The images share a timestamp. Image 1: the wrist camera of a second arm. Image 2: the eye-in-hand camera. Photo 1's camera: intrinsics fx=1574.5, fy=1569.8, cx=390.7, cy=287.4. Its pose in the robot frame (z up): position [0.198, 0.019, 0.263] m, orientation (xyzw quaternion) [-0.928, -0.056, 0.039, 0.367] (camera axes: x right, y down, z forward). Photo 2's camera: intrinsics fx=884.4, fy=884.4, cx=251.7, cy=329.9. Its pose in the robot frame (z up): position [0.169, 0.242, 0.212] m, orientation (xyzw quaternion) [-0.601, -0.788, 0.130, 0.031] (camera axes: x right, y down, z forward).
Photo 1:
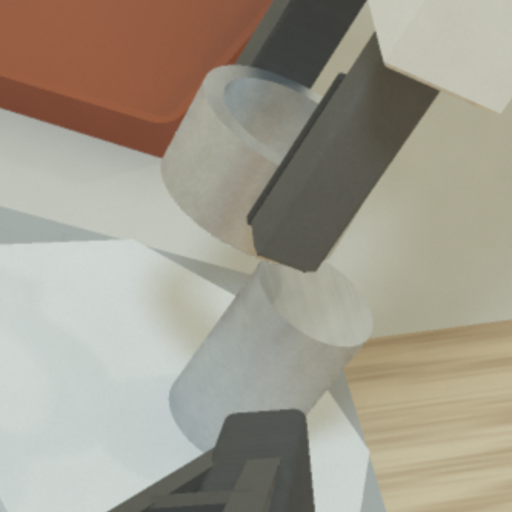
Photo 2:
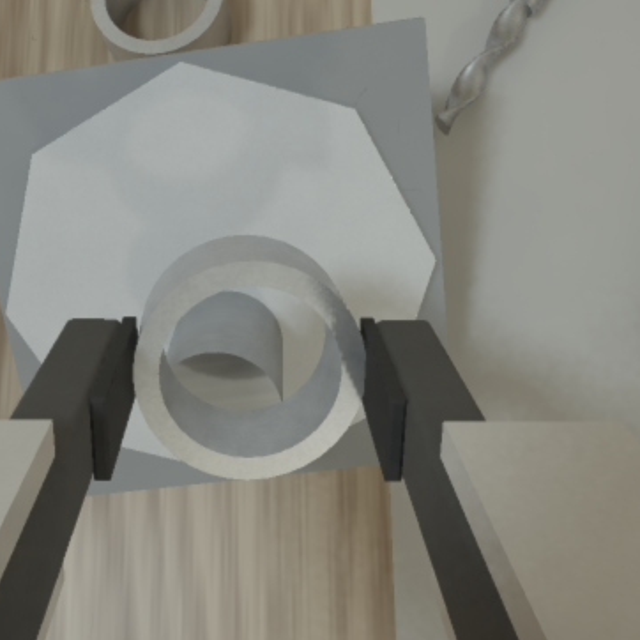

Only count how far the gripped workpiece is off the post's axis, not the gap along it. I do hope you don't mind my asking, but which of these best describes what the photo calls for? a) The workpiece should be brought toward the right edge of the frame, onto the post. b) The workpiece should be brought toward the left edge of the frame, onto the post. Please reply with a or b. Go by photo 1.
a
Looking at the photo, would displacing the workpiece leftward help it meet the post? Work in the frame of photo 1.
No
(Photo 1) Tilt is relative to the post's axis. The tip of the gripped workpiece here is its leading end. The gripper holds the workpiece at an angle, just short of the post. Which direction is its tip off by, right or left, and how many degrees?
Right, 5 degrees
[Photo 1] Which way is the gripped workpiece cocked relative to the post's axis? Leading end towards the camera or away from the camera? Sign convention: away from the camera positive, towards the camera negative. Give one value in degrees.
-4
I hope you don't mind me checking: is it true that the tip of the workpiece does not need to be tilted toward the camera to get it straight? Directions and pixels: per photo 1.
Yes
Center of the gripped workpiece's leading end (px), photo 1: (249, 204)
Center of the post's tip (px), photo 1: (316, 296)
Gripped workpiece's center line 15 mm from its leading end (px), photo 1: (287, 137)
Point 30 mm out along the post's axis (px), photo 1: (403, 181)
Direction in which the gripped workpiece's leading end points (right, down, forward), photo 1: [-0.48, 0.75, 0.46]
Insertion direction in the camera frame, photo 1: [-0.53, 0.67, 0.51]
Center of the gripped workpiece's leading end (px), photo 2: (244, 336)
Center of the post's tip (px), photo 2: (216, 413)
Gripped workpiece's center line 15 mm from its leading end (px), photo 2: (249, 368)
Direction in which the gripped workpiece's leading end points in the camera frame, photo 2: [-0.06, -0.31, 0.95]
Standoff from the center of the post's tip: 9.8 mm
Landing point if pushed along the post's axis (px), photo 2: (246, 316)
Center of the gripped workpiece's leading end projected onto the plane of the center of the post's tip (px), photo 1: (223, 242)
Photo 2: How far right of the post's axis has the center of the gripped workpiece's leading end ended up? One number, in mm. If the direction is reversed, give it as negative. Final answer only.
2.9
